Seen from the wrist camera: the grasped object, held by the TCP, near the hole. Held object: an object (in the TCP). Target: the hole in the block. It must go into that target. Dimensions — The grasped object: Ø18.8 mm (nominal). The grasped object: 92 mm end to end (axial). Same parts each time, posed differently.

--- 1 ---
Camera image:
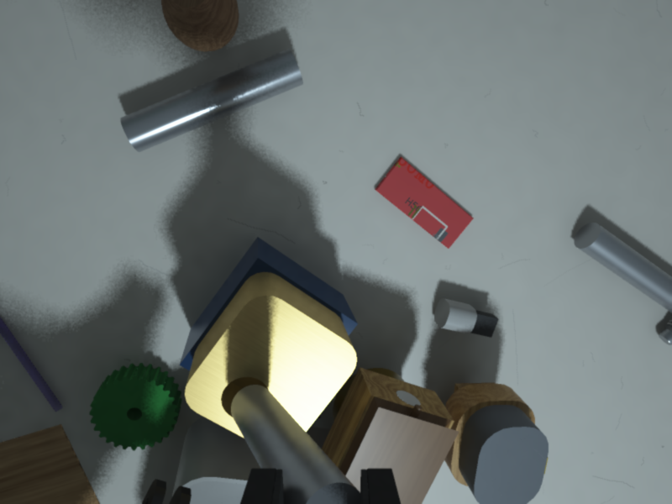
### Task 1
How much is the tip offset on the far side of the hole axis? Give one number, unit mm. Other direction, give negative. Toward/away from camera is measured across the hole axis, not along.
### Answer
-2.2
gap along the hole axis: 9.7 mm

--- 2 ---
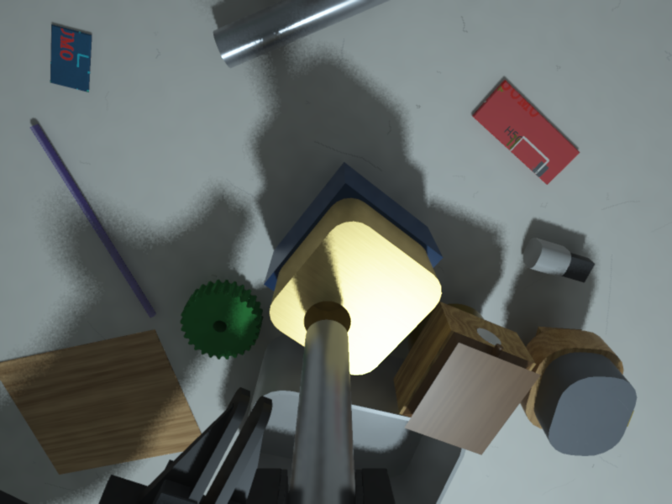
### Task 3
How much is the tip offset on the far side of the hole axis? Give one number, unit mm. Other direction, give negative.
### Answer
0.0
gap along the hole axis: 13.7 mm

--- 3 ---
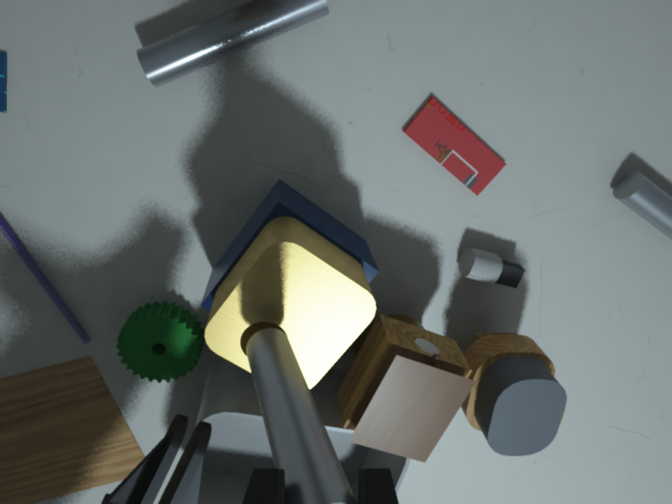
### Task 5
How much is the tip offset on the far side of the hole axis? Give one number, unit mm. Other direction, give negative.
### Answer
-5.9
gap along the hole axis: 12.9 mm

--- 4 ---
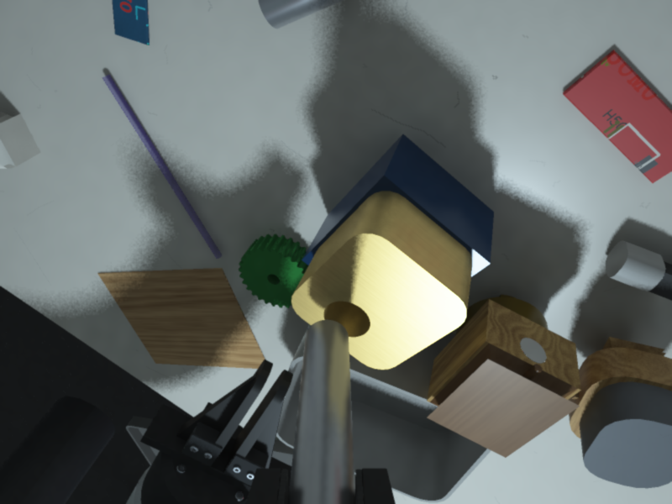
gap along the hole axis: 13.5 mm

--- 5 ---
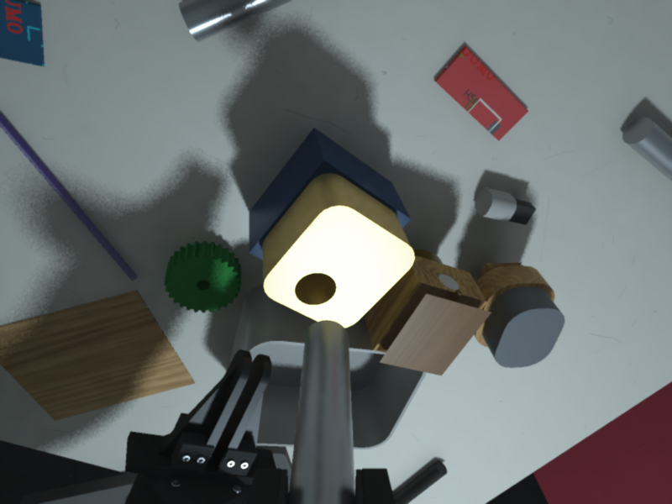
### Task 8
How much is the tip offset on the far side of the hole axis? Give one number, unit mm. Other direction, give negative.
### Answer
-8.9
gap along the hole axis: 44.4 mm
